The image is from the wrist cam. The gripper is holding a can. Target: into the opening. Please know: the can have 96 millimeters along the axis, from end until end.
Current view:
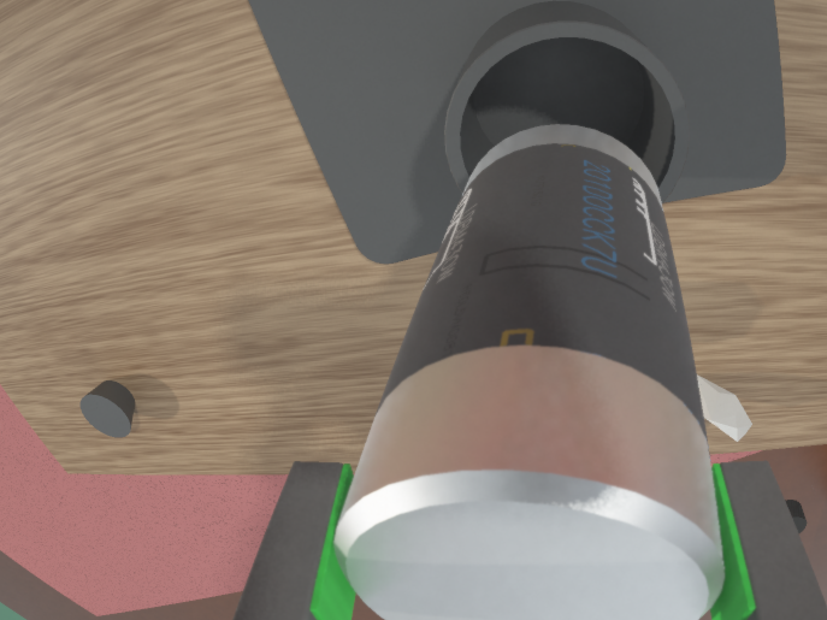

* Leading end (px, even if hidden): (562, 215)
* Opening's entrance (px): (568, 141)
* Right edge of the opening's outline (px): (674, 129)
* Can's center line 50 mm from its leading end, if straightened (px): (577, 349)
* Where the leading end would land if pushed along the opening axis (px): (557, 178)
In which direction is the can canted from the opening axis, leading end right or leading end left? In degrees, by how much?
Right, 5 degrees
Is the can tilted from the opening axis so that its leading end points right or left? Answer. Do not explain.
Right
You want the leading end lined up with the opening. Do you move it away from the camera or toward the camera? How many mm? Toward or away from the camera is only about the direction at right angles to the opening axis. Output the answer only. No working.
Toward, 10.2 mm
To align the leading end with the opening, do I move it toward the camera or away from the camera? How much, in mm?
Toward, 10.2 mm
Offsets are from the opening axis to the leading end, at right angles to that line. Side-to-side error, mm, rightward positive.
-4.4 mm
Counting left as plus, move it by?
-4.4 mm
